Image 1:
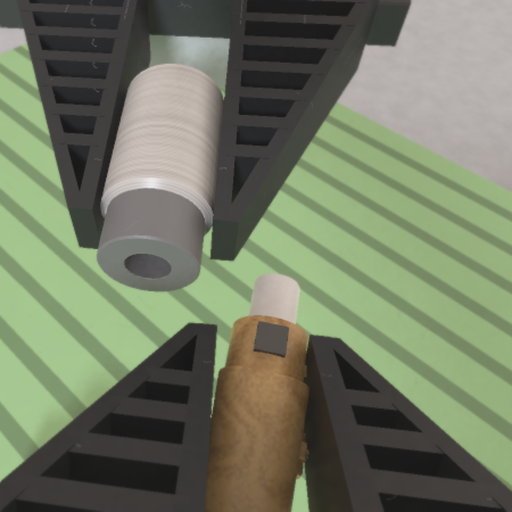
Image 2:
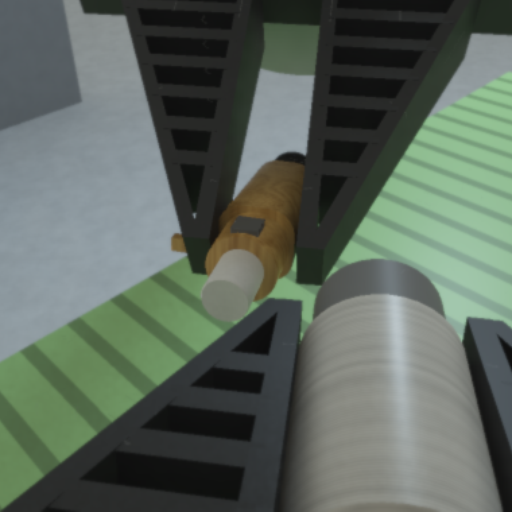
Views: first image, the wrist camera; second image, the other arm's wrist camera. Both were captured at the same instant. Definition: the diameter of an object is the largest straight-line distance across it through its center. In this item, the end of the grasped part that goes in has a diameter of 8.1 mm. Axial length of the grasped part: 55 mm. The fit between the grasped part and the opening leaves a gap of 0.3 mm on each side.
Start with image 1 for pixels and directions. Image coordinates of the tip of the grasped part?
(277, 284)
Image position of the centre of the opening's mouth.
(147, 267)
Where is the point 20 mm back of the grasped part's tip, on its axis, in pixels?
(260, 390)
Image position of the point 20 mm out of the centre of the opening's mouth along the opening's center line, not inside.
(130, 370)
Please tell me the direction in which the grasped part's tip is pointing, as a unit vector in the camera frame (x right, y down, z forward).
[0.24, -0.82, 0.53]
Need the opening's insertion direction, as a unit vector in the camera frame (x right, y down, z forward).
[0.13, -0.83, 0.55]
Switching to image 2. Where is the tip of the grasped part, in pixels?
(224, 301)
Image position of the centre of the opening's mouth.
(377, 312)
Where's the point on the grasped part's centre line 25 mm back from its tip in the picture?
(262, 230)
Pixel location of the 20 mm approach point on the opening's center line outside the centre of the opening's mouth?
(374, 247)
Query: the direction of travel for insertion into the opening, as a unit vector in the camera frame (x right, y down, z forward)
[-0.14, 0.42, -0.90]
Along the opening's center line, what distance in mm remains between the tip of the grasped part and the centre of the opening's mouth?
1 mm
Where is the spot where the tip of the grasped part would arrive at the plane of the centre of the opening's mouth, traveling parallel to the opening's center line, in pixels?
(223, 303)
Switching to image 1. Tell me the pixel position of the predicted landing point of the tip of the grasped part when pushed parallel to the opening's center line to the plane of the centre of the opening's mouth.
(277, 282)
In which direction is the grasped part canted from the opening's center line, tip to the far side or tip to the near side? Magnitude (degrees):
1° to the near side
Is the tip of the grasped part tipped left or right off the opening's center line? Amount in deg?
7° right
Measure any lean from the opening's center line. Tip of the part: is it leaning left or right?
Right.
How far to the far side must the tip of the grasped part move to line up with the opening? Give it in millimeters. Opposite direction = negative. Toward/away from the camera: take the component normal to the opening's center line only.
-1
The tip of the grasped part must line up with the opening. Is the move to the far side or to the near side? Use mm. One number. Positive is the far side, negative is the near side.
-1
